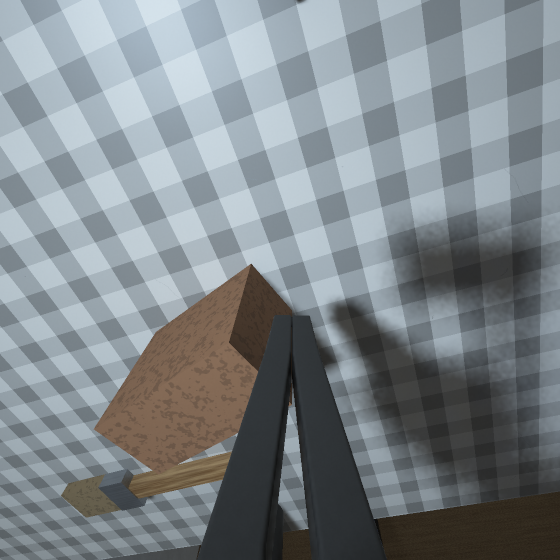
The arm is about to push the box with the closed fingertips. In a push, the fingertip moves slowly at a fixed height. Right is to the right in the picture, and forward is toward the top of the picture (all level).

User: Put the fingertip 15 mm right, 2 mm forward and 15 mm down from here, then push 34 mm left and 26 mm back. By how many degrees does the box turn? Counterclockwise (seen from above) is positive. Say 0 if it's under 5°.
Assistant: 0
